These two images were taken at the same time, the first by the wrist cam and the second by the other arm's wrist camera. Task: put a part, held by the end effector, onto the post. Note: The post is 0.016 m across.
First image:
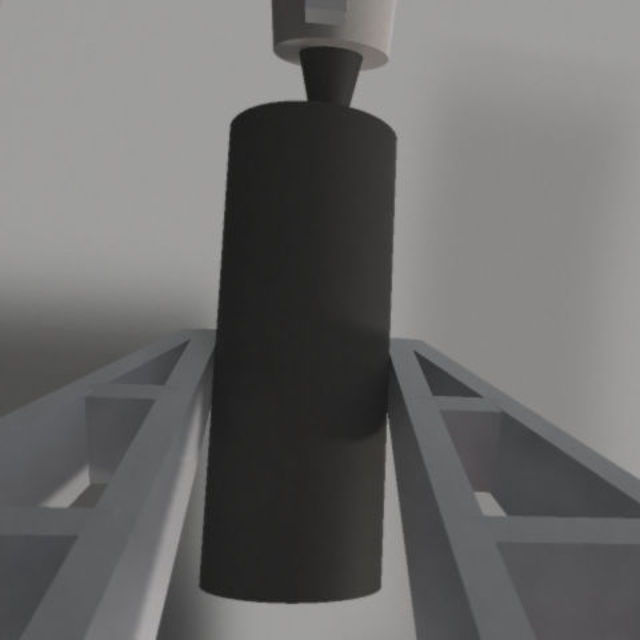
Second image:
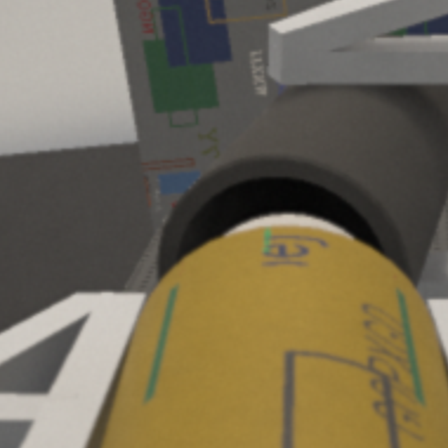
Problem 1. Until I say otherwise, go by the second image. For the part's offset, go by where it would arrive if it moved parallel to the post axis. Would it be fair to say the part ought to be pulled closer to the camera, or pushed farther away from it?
pulled
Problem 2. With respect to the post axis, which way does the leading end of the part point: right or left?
Left
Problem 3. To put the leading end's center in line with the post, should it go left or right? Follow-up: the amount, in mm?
Right, 0.5 mm
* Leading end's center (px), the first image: (314, 134)
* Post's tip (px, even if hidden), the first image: (328, 112)
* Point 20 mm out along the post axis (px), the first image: (320, 272)
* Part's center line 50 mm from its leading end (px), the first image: (293, 544)
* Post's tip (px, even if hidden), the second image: (288, 274)
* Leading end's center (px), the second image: (282, 281)
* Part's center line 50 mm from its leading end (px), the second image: (373, 131)
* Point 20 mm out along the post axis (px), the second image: (290, 197)
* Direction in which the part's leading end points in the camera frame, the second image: [-0.09, 0.34, -0.94]
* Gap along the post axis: 2.7 mm
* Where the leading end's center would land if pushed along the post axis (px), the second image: (282, 293)
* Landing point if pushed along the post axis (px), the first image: (315, 112)
